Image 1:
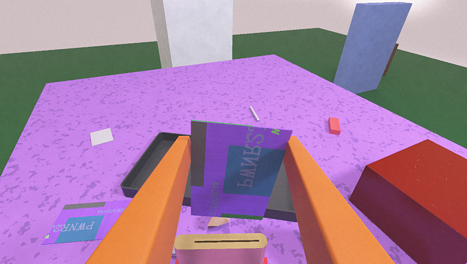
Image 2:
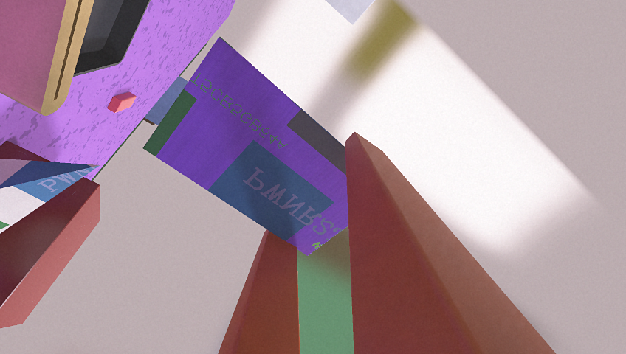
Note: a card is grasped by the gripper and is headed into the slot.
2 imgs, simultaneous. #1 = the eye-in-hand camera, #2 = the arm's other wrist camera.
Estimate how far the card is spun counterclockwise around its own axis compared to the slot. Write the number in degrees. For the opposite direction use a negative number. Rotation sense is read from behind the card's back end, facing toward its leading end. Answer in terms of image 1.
-2
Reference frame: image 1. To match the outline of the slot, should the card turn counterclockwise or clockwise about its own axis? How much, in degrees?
2 degrees counterclockwise
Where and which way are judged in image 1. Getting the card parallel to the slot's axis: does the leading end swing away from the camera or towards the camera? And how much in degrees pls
2 degrees towards
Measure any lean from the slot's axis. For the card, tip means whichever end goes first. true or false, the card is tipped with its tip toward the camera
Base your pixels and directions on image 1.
false
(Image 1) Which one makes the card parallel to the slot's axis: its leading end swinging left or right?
Right
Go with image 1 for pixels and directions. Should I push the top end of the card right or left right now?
Left
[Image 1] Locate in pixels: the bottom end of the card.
[226, 217]
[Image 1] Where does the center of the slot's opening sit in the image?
[227, 241]
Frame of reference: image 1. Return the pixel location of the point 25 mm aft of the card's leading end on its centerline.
[230, 196]
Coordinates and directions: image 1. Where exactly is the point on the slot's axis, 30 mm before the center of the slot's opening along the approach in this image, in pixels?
[227, 220]
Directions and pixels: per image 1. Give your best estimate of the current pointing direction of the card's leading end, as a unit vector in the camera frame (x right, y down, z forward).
[-0.12, 0.79, 0.60]
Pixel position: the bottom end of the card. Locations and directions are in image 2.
[177, 98]
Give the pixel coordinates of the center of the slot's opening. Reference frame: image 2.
[72, 32]
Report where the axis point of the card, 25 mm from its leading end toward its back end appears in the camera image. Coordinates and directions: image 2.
[236, 142]
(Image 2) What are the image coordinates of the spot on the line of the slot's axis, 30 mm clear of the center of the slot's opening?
[165, 91]
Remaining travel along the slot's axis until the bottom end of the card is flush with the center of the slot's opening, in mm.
34.2 mm
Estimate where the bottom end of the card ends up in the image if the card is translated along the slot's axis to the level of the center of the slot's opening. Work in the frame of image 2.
[72, 32]
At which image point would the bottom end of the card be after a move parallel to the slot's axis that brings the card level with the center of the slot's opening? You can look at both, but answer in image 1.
[226, 241]
